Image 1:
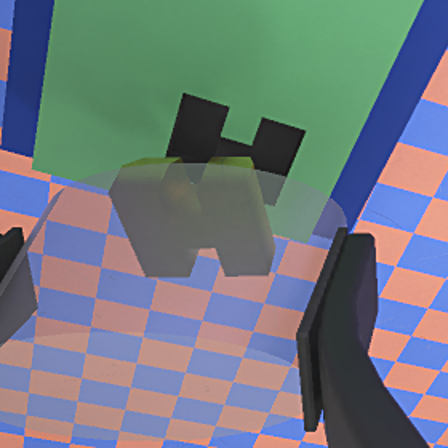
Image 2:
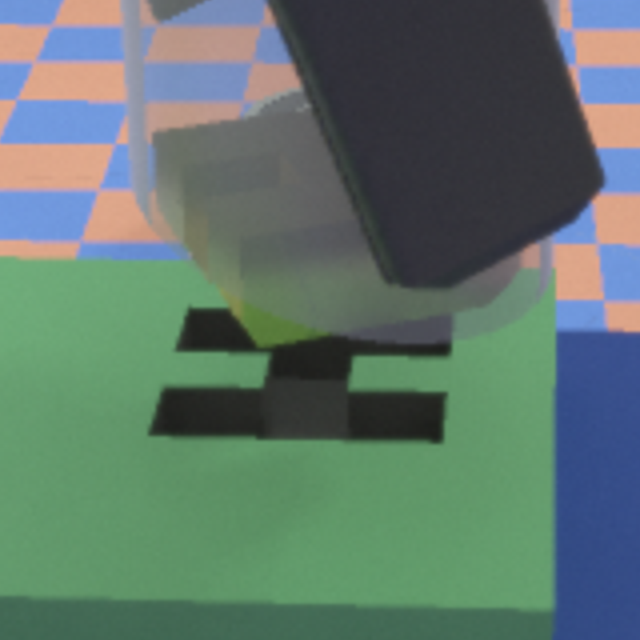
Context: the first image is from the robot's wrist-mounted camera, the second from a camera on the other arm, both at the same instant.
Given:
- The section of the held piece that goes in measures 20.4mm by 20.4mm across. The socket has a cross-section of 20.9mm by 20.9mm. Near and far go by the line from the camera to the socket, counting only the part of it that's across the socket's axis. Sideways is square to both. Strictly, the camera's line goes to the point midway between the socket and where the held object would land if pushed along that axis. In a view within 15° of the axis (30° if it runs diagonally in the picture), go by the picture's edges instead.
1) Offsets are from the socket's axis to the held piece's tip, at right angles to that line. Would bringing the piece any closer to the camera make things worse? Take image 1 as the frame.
No
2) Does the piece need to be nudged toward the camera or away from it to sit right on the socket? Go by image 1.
Toward it
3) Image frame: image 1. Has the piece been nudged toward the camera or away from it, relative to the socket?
Away from it
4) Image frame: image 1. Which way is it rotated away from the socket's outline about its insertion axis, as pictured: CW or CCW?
CCW
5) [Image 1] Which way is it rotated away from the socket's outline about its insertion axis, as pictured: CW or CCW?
CCW
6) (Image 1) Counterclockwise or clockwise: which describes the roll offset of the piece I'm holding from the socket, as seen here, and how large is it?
Counterclockwise, 25°.
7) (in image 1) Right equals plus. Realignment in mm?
1.2 mm
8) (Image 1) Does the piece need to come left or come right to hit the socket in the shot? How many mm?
Right, 1.2 mm
